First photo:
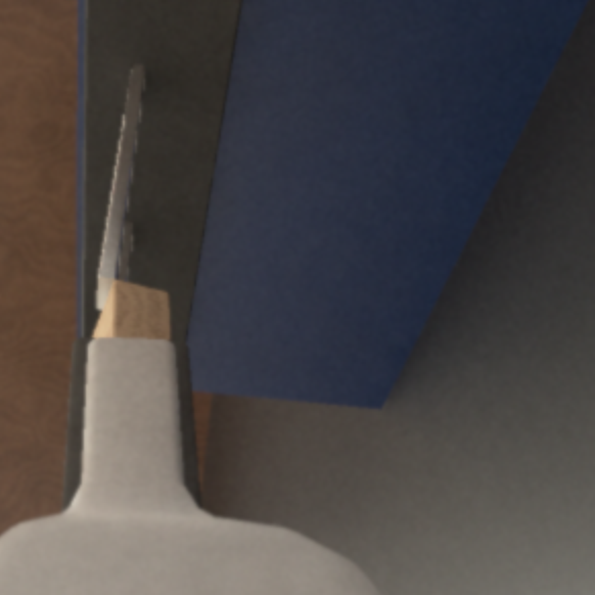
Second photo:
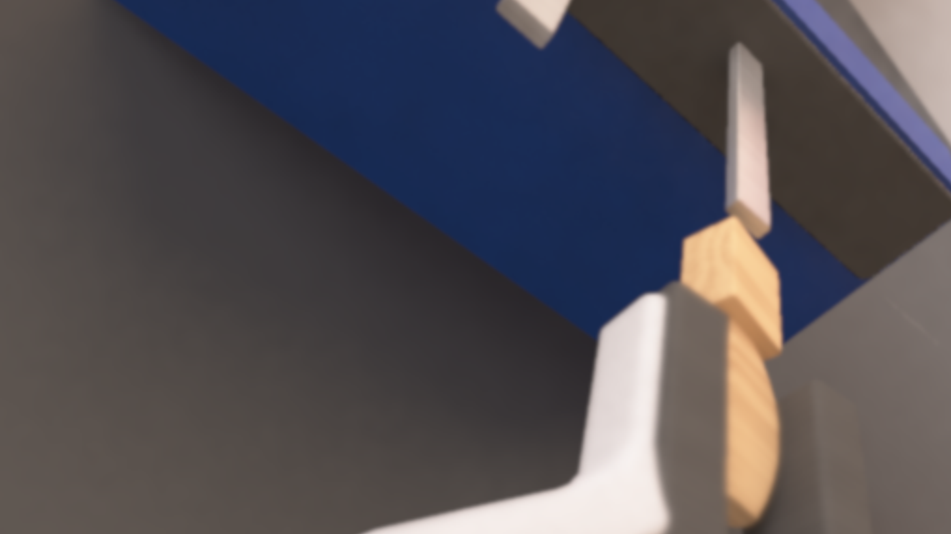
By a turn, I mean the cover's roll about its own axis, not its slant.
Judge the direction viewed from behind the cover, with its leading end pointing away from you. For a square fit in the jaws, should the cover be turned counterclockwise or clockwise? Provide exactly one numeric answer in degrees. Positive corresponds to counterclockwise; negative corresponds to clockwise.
14
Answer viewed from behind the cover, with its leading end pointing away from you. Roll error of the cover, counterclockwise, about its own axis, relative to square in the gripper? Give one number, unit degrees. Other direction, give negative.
-14
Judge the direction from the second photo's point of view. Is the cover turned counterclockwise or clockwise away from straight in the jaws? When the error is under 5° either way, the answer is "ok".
clockwise
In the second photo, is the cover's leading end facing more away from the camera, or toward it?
away
